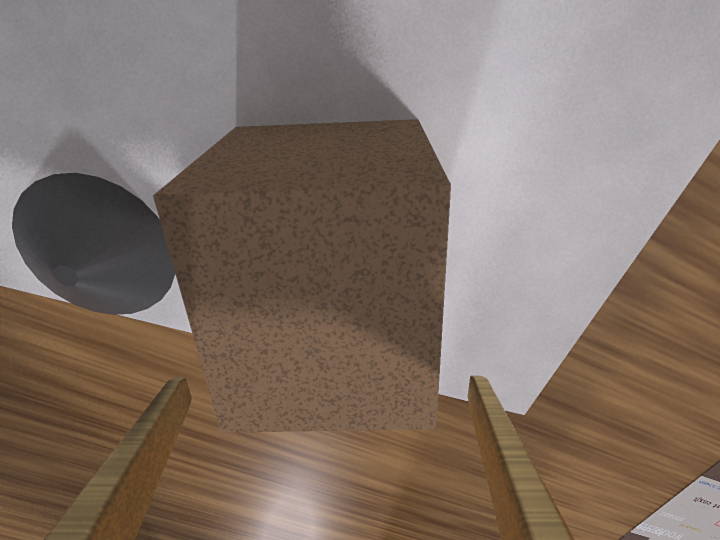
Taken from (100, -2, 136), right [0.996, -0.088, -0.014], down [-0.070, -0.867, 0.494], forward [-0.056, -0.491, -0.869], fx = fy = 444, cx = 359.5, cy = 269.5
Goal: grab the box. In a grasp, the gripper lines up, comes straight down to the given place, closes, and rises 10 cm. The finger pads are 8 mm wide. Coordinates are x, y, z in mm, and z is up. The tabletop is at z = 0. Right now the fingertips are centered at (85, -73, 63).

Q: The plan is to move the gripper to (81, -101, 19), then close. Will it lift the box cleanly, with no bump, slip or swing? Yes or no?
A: No
